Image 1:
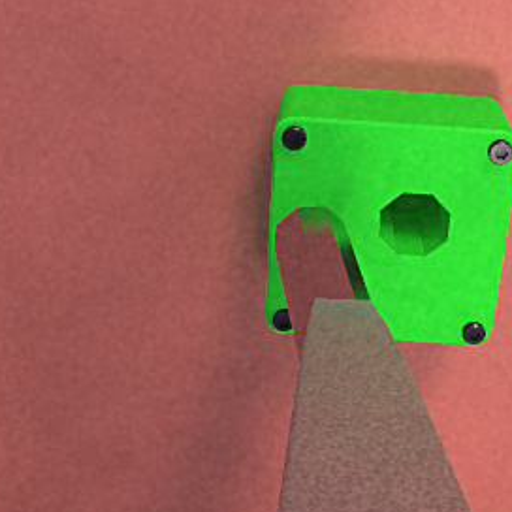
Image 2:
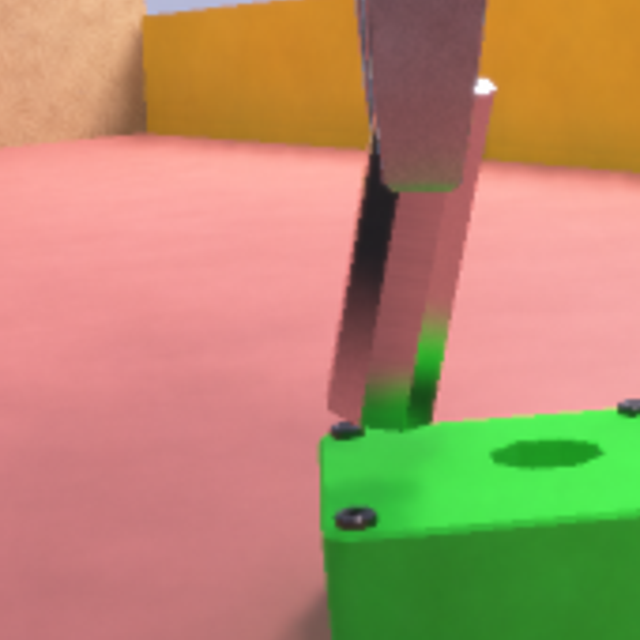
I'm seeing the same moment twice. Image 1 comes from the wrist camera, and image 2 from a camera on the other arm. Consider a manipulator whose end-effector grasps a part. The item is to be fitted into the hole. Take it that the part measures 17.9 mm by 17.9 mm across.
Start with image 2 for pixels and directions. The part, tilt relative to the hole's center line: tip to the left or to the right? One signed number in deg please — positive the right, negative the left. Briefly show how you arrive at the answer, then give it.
Tip at [378, 408]
30 mm back along its center line: [407, 241]
If it were straight, that would be at [367, 233]
The difference has a component of 41.3 px to the right
At about 6.02 px/mm, that's 41.3 / 6.02 = 6.9 mm
Its tail end leans asin(6.9 / 30) = 13° that way, so its tip points to the left
Answer: -13

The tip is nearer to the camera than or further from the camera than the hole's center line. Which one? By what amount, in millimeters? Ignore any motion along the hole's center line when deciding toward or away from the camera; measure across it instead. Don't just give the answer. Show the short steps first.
Image 2: tip at [378, 408], hole at [546, 453]
Image 1: tip at [308, 234], hole at [414, 225]
Let g be the gap along the axis, d the offset away from image 2's camera, and s the offset to the right in image 2
s ≈ -28.4 mm
In image 2 it looks 8.8 mm out along the axis: 0.97 g + 0.26 d + 0.01 s = 8.8
In image 1 it looks -2.1 mm out along the axis: 0.47 g - 0.83 d + 0.29 s = -2.1
Solving: g = 9.9 mm, d = -1.8 mm
Answer: nearer, 1.8 mm

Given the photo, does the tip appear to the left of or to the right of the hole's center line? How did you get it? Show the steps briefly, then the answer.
Tip at [378, 408], hole at [546, 453]
Gap along the axis ≈ 10.0 mm
Pushed straight in, it lands at [382, 465]
Its miss has a component of 164.4 px to the left
Scale that way ≈ 5.8 px/mm
Offset = 164.4 / 5.8 = 28.3 mm
Answer: left

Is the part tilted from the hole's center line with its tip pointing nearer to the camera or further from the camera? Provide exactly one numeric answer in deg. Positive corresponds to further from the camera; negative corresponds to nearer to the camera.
8
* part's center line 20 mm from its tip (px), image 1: [323, 285]
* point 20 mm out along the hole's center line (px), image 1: [420, 262]
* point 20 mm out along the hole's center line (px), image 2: [540, 339]
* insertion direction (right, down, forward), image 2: [0.03, 0.98, 0.18]
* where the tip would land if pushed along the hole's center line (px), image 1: [310, 217]

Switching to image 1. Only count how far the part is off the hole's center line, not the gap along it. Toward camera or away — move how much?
4.1 mm away from the camera.

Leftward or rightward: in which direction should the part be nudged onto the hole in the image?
Rightward

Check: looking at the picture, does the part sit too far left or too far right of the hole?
Too far left
